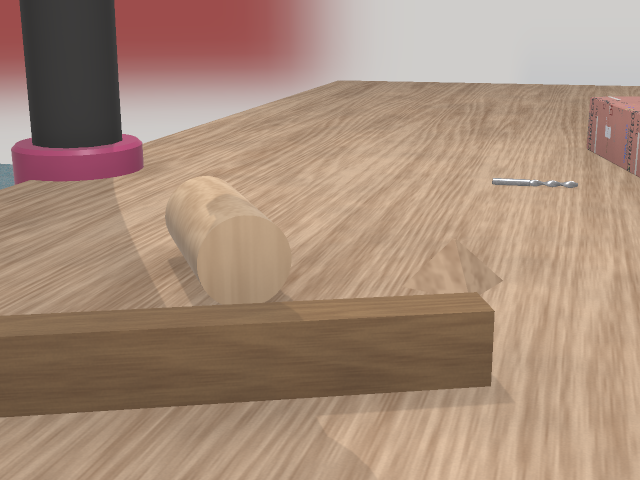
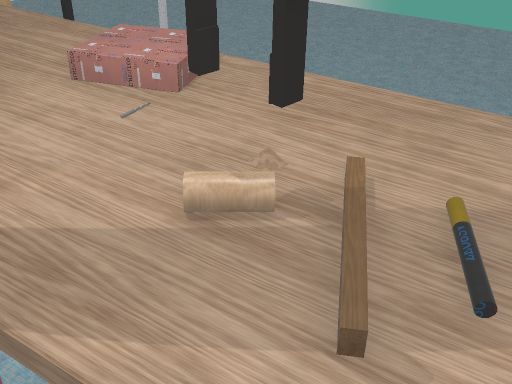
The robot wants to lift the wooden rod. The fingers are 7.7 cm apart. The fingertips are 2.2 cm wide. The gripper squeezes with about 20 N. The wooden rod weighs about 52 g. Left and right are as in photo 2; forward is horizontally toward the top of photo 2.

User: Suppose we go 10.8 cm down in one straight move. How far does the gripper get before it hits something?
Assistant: About 9.3 cm
